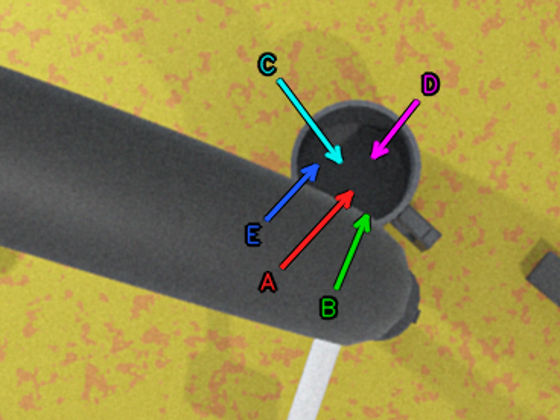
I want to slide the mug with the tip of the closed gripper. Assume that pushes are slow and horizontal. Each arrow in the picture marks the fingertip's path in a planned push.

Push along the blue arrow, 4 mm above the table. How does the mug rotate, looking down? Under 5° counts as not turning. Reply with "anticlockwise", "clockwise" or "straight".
clockwise
